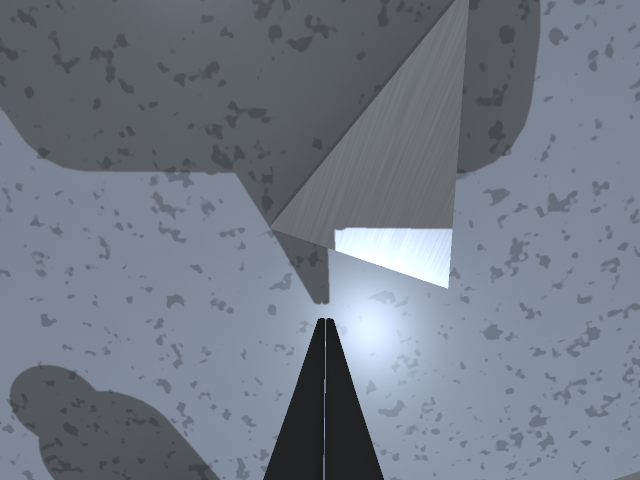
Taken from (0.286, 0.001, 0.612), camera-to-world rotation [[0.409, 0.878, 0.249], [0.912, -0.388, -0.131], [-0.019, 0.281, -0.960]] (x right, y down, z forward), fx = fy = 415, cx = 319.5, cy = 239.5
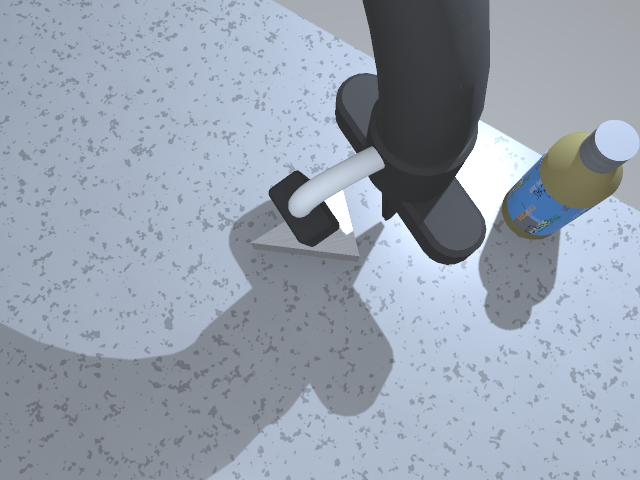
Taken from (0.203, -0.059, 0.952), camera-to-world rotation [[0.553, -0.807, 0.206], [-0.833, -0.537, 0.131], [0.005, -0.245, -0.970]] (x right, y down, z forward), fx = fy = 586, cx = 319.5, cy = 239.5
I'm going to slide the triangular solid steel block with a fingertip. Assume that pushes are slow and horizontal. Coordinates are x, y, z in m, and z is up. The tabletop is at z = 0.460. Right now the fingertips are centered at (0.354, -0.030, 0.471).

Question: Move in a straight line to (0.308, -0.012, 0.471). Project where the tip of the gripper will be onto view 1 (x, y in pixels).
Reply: (319, 195)

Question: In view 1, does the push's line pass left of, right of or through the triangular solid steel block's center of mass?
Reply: Left of it

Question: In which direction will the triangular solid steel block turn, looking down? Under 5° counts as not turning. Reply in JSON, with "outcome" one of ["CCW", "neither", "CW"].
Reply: {"outcome": "CW"}
